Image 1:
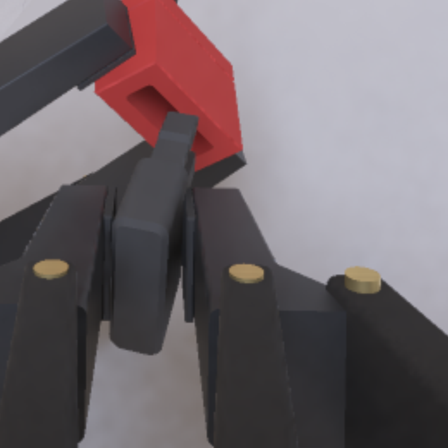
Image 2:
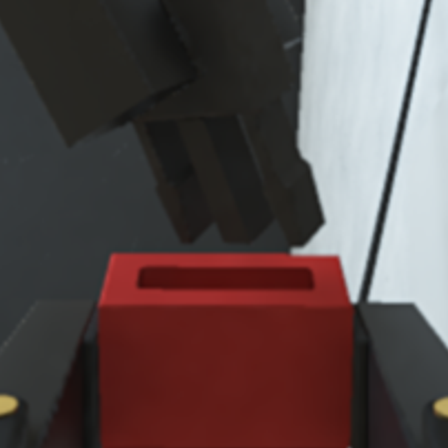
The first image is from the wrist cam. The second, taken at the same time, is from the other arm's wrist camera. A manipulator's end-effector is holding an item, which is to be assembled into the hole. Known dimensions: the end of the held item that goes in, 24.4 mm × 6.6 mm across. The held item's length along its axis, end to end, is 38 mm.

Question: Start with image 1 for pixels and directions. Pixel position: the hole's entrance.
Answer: [171, 123]
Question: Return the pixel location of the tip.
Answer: [180, 157]
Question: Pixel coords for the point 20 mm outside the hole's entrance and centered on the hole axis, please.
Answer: [173, 201]
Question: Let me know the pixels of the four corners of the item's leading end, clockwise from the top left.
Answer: [167, 110], [198, 115], [192, 202], [163, 196]
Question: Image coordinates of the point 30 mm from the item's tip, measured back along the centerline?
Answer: [147, 257]
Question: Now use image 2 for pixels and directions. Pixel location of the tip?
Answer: [250, 232]
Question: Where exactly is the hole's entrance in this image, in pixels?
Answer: [225, 278]
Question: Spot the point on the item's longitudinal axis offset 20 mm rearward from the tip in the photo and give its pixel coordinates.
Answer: [201, 105]
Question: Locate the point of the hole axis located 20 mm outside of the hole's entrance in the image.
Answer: [226, 143]
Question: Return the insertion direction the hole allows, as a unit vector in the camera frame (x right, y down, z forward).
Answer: [0.00, 0.98, 0.18]
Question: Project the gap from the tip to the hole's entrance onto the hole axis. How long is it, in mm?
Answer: 6.9 mm
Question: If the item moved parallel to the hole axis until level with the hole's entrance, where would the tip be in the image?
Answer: [250, 278]
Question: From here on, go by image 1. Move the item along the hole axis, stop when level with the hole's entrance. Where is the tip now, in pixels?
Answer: [179, 132]
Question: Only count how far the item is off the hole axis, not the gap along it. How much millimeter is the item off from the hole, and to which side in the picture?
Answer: 1.8 mm to the right
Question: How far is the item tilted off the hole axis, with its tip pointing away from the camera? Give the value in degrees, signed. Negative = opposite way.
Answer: +15.5
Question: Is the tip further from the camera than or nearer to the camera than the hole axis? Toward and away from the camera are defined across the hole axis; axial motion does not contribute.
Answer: further
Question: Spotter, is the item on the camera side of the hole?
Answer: No
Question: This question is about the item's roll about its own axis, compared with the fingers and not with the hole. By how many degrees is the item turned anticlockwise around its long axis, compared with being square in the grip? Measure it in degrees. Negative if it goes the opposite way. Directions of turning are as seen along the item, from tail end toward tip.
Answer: -1.5
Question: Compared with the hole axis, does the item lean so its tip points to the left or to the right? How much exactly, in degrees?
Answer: right, 12.7°
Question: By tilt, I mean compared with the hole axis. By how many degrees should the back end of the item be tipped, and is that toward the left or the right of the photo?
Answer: 12.7°, toward the right.
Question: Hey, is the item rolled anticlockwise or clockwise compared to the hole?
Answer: clockwise
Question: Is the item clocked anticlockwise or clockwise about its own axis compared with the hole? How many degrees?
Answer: clockwise, 36.2°
